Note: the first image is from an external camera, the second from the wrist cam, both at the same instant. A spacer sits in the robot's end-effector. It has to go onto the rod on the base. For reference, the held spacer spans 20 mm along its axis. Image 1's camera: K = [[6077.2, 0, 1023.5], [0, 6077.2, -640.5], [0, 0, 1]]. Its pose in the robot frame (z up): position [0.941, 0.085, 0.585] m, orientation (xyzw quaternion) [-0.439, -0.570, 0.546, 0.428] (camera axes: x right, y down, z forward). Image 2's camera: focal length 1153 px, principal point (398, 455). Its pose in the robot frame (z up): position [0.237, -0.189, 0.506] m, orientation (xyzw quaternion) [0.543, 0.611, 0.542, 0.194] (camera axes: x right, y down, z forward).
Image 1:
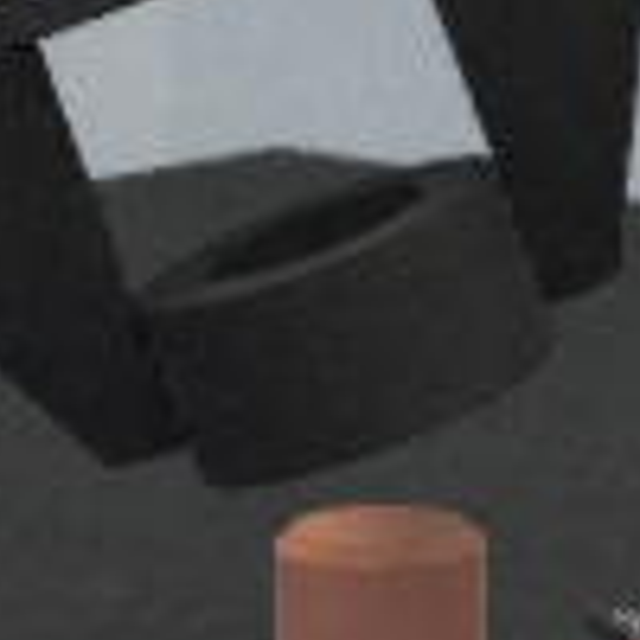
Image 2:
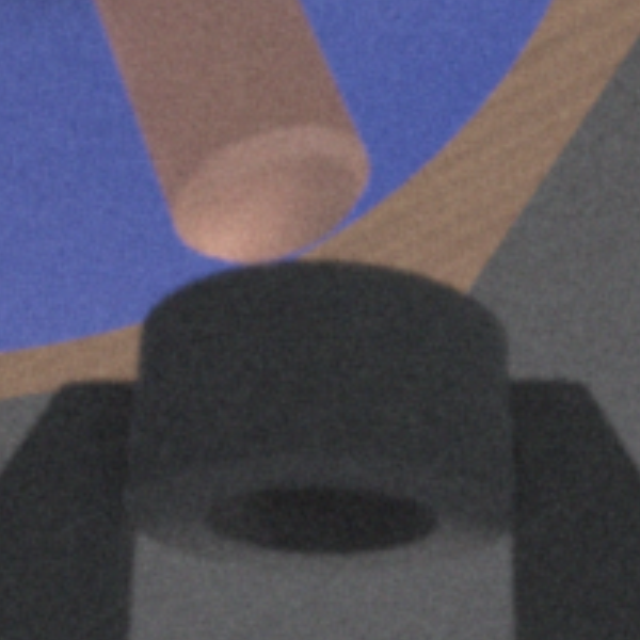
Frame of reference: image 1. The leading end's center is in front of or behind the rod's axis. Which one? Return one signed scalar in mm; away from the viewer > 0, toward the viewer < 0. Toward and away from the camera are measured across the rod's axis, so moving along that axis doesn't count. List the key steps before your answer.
Image 1: leading end at (381, 407), rod at (380, 524)
Image 2: leading end at (325, 350), rod at (279, 211)
Let g be the gap along the axis, d the offset away from image 1's camera, and s the offset to the right in image 1
s ≈ 0.0 mm
In image 1 it looks 12.2 mm out along the axis: 0.97 g + 0.22 d = 12.2
In image 2 it looks 15.8 mm out along the axis: 0.84 g - 0.54 d + 0.07 s = 15.8
Solving: g = 14.2 mm, d = -7.2 mm
=> -7.2
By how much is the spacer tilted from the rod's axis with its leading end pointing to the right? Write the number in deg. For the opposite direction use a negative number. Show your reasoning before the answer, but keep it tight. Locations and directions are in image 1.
Leading end at (381, 407)
20 mm back along its center line: (314, 232)
If it were straight, that would be at (381, 219)
The difference has a component of 67.2 px to the left
At about 9.55 px/mm, that's 67.2 / 9.55 = 7.0 mm
Its tail end leans asin(7.0 / 20) = 20° that way, so its leading end points to the right
=> 20
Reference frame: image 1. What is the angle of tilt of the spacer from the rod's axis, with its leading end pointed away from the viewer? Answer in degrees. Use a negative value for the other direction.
1
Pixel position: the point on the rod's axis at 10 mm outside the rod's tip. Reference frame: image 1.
(380, 431)
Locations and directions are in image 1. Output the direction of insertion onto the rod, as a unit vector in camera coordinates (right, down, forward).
[-0.01, 1.00, 0.04]
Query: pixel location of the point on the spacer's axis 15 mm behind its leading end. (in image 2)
(322, 477)
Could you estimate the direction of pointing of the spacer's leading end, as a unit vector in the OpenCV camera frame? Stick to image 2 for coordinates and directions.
[0.00, -0.94, 0.35]
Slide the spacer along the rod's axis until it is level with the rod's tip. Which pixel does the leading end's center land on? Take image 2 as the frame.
(284, 246)
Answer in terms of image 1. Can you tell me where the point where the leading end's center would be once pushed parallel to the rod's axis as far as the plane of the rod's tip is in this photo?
(380, 540)
